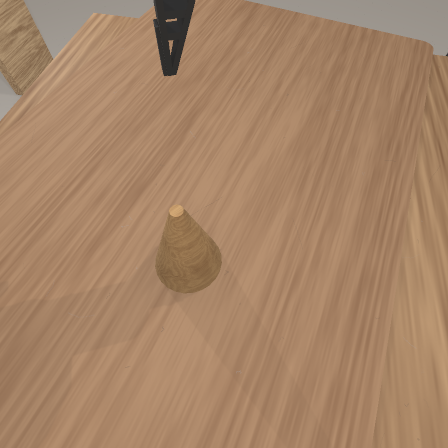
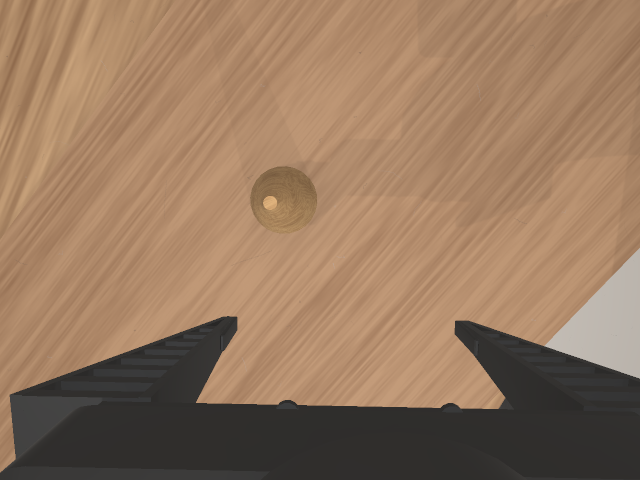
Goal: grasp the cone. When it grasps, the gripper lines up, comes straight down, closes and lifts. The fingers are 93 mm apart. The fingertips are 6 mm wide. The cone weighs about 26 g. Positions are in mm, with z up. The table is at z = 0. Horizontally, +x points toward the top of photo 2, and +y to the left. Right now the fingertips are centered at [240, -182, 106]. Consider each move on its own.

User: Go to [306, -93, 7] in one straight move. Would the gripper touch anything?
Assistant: Yes

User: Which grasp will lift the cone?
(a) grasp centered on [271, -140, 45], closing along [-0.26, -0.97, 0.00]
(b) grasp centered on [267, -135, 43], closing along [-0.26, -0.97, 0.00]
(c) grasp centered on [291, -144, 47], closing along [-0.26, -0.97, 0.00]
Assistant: (c)

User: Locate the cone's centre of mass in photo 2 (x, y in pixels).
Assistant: [280, 200]
